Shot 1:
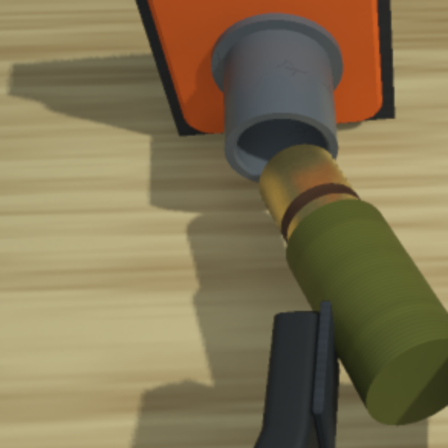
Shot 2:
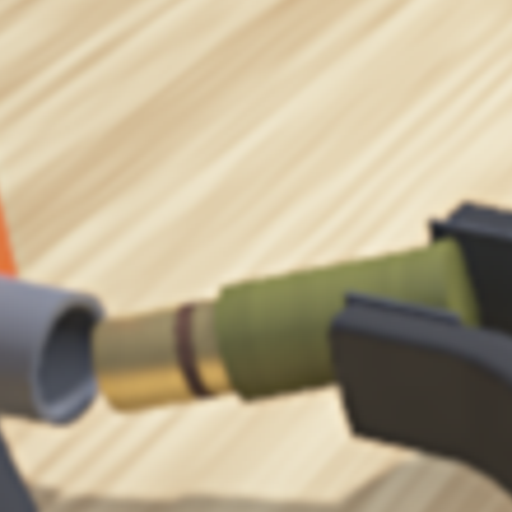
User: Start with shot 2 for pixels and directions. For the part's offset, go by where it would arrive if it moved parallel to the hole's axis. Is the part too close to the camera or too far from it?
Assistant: Too far
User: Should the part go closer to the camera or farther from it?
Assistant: Closer
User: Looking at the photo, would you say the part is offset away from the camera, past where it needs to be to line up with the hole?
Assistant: Yes
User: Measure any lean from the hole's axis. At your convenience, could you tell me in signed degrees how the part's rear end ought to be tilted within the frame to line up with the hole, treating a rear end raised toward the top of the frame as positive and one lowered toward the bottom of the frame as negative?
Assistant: -21°
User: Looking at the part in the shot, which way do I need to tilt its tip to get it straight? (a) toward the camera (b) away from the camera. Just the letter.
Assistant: b
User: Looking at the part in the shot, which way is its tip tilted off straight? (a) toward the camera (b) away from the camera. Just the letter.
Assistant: a
